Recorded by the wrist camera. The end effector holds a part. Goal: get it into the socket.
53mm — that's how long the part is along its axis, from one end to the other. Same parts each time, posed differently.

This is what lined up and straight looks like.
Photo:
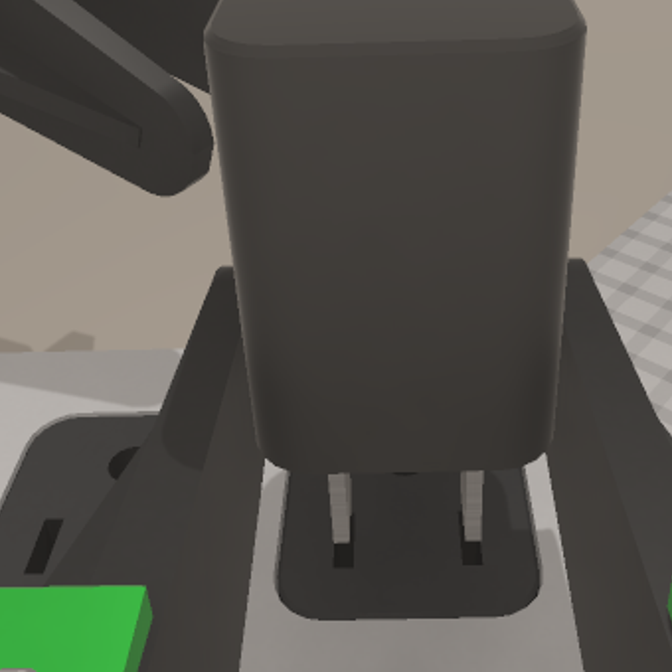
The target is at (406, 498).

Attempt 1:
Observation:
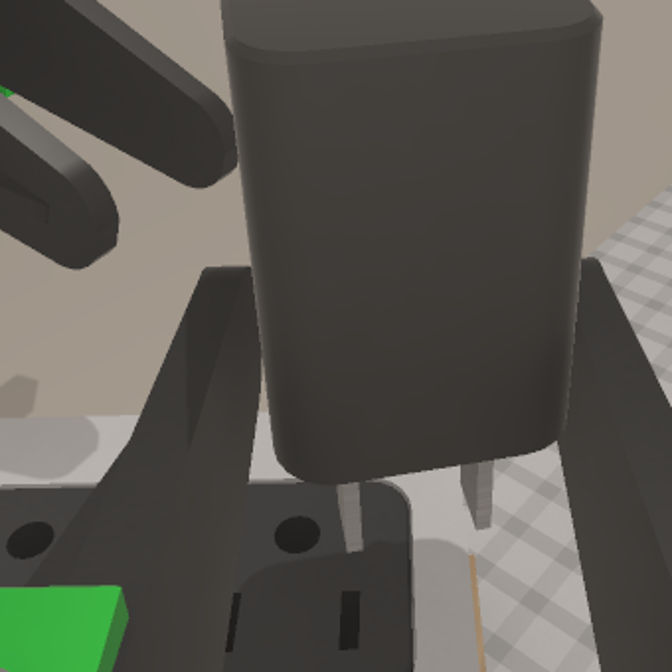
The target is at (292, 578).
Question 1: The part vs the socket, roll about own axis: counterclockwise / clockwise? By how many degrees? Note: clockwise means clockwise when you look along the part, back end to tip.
counterclockwise, 10°
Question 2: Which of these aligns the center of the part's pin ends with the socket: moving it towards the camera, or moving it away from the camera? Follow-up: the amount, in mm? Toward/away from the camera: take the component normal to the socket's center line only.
towards, 2 mm
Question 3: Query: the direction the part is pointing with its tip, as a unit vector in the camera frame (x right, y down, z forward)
[0.03, 0.87, 0.50]

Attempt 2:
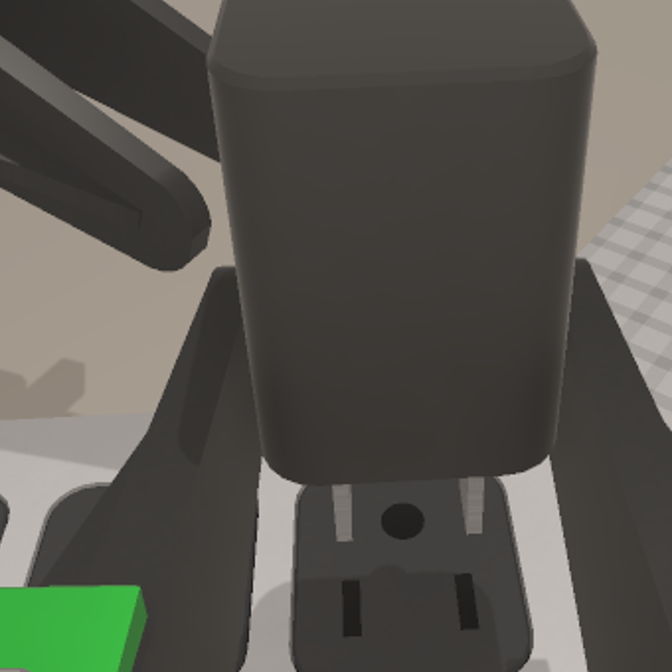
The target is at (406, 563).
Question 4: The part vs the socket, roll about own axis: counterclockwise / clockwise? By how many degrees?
0°
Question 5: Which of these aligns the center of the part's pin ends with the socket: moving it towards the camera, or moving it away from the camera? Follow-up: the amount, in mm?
0 mm
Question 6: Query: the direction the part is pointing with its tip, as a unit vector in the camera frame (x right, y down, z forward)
[0.03, 0.84, 0.55]

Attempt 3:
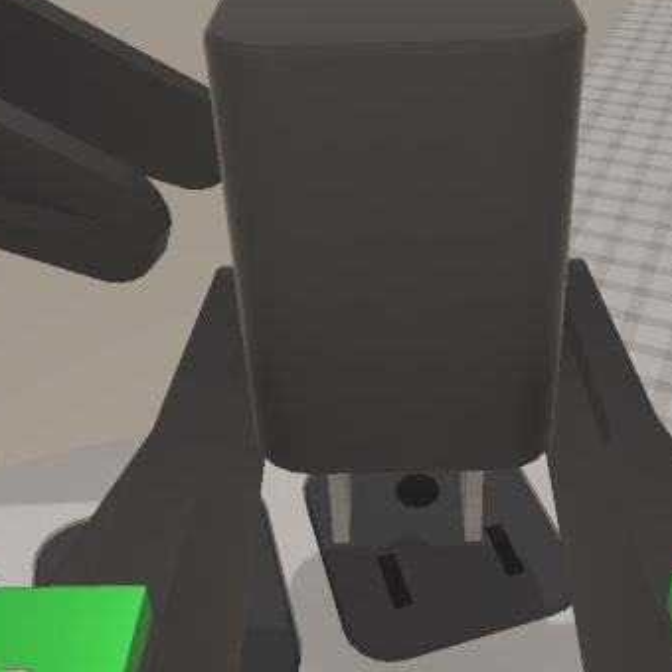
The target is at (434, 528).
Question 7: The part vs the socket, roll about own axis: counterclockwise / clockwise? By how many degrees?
clockwise, 17°
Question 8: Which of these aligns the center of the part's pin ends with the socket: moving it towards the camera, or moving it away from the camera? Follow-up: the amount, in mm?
away, 3 mm
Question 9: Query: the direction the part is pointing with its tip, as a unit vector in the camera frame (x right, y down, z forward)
[0.03, 0.87, 0.50]
